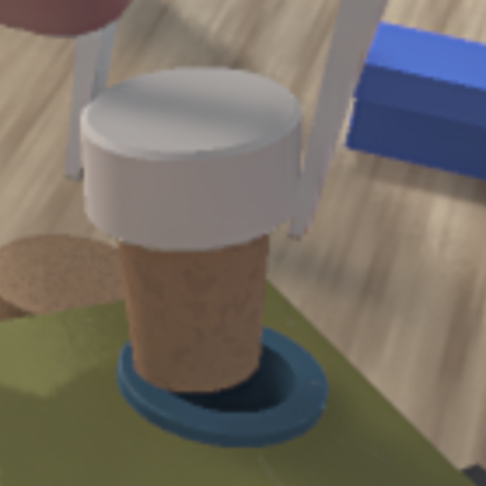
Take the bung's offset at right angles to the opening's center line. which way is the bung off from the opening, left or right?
left
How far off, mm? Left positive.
5 mm
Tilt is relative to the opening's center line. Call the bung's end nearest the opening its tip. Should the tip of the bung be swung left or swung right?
It should be swung left.
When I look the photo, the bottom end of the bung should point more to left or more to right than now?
left
